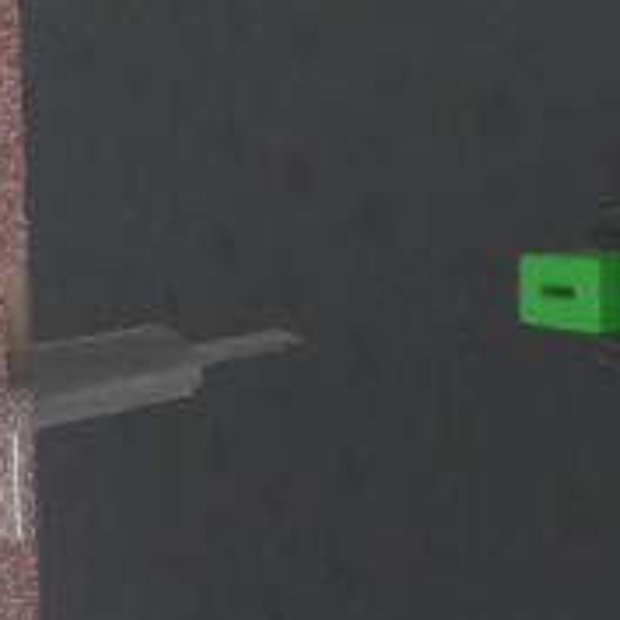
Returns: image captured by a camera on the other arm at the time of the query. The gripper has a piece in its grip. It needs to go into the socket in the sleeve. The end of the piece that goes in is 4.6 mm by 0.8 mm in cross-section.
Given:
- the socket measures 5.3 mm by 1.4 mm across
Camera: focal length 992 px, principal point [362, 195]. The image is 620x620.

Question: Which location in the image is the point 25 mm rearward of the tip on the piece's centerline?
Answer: [56, 381]
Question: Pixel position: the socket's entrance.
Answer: [555, 292]
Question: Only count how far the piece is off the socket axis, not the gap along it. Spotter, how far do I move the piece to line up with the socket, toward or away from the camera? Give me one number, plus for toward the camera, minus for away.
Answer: +10 mm
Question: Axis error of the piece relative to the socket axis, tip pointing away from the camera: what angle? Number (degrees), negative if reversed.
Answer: 3
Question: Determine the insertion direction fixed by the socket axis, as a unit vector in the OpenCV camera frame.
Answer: [0.81, 0.00, 0.59]
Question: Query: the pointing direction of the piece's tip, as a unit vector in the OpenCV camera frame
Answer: [0.77, -0.07, 0.63]
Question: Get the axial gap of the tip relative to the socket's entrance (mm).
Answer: 29 mm
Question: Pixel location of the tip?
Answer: [288, 337]
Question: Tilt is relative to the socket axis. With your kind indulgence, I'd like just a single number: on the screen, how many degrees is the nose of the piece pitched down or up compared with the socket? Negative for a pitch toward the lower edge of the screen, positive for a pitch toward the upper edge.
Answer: +4°
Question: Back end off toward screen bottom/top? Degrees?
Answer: Toward screen bottom, 4°
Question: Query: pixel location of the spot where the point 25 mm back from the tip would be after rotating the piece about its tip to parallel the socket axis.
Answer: [49, 360]
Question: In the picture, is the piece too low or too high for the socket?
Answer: It's too low in the picture.
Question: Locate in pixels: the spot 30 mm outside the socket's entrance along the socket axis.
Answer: [337, 310]
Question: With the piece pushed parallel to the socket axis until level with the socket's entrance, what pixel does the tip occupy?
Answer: [495, 316]
